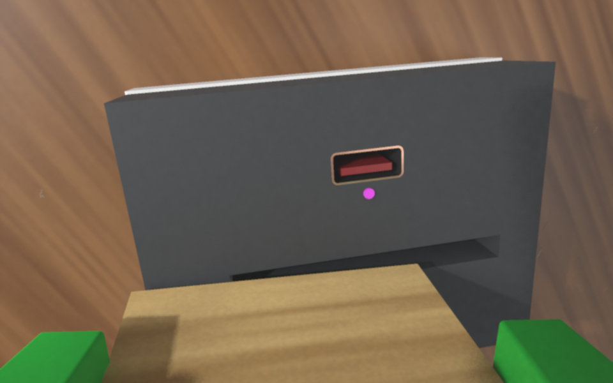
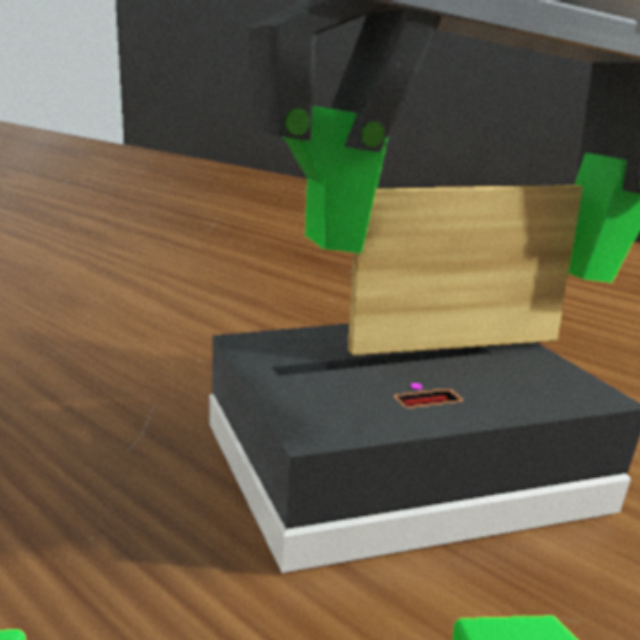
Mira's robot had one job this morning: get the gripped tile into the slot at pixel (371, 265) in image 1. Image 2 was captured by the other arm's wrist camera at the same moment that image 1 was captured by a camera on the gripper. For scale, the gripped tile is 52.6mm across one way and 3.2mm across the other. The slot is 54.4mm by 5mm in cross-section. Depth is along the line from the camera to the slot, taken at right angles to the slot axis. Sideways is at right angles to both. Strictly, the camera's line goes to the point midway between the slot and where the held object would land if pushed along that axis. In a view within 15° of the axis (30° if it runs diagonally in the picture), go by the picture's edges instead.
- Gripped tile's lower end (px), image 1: [281, 283]
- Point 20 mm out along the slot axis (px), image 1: [411, 326]
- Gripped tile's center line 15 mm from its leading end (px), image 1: [292, 341]
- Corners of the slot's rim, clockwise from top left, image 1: [229, 275], [500, 234], [498, 256], [232, 298]
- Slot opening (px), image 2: [385, 359]
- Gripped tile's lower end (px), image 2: [454, 345]
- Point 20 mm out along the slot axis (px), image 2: [395, 276]
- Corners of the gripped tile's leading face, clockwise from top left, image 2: [348, 351], [548, 336], [556, 340], [352, 355]
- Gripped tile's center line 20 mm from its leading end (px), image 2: [464, 261]
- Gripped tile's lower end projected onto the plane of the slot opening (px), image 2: [453, 353]
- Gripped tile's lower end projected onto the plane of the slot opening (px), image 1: [280, 278]
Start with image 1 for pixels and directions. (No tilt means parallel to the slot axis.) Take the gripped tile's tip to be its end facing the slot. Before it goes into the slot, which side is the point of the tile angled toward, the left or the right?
It's angled toward the right.
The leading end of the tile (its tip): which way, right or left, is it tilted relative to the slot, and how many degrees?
Right, 2.3°
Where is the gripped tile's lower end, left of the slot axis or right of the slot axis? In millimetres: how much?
16.9 mm left
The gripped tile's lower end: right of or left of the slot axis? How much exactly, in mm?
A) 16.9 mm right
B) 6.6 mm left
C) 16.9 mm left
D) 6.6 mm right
C
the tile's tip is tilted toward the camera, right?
yes
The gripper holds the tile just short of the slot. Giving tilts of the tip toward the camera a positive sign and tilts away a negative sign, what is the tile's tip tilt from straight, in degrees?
+5.6°
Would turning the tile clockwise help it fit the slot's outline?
No.
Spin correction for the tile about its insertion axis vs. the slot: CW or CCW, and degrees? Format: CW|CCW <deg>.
CCW 3.4
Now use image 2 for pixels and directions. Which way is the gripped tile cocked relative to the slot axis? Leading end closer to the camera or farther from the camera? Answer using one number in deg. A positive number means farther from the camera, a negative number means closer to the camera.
-5.4
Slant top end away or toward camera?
toward
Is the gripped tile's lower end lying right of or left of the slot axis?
Right
